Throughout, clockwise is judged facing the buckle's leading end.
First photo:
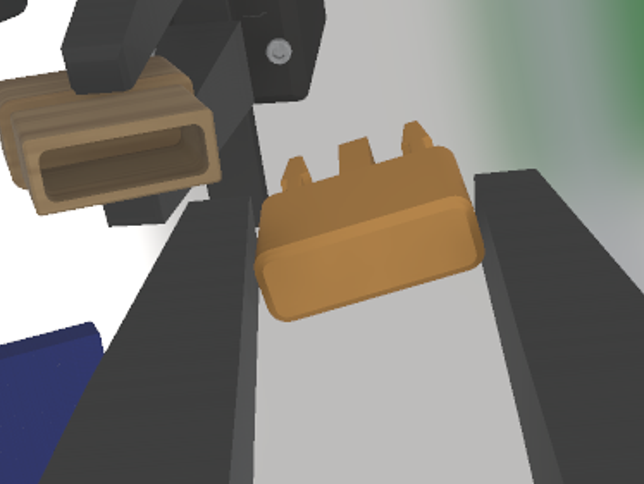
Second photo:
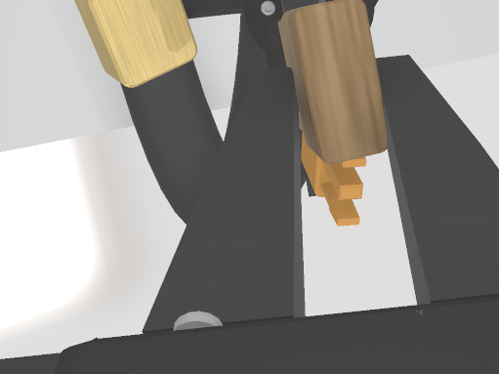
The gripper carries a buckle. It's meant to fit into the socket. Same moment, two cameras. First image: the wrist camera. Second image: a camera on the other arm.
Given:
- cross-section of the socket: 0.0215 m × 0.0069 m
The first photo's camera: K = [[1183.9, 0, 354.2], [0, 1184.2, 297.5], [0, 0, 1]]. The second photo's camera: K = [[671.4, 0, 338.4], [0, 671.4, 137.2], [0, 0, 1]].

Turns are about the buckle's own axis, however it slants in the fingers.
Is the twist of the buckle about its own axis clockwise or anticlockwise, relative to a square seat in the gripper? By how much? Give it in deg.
Clockwise, 11.7°
